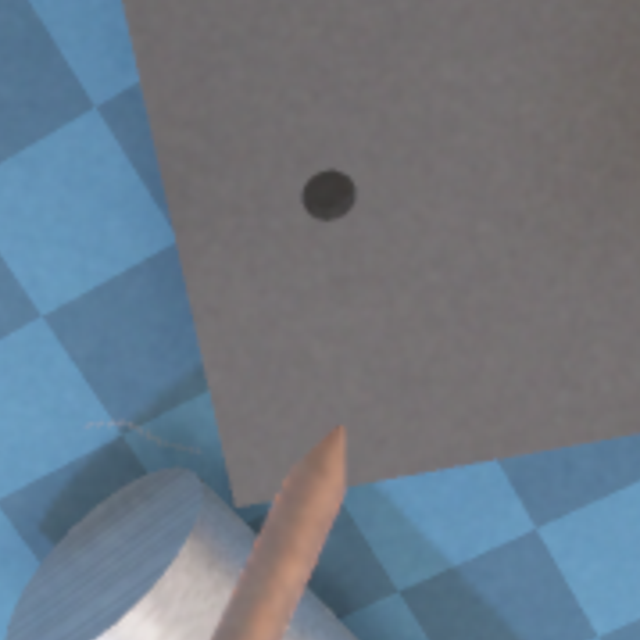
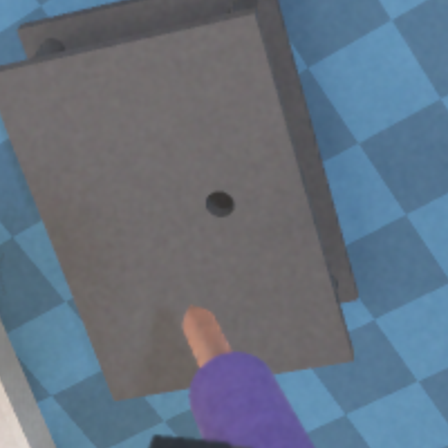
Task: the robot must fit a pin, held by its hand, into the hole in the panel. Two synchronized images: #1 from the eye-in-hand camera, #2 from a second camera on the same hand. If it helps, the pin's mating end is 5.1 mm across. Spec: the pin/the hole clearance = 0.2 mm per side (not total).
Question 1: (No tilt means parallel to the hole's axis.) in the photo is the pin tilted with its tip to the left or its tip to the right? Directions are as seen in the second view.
left
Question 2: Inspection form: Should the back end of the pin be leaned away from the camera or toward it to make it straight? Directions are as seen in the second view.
The back end should be leaned 16.8° away from the camera.
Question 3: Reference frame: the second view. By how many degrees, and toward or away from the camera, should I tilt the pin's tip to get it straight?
16.8 degrees, toward the camera.
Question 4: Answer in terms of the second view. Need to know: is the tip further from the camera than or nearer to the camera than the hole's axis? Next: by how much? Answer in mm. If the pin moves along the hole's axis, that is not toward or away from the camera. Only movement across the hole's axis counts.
4.0 mm nearer
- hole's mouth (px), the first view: (329,195)
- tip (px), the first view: (340,428)
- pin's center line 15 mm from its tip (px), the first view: (290,542)
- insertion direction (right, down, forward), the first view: [0.10, -0.58, 0.81]
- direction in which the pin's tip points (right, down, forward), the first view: [0.40, -0.70, 0.60]
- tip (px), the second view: (191,307)
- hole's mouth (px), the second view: (220,204)
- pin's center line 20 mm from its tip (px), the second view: (213,354)
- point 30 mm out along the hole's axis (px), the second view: (197,289)
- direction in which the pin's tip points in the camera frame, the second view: [-0.22, -0.31, 0.93]
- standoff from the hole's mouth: 41.6 mm
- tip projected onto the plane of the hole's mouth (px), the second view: (223,185)
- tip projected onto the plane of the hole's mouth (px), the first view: (317,232)
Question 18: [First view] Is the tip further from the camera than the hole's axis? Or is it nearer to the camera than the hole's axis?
further
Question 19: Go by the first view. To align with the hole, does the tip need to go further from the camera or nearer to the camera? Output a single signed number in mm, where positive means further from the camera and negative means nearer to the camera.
-3.7
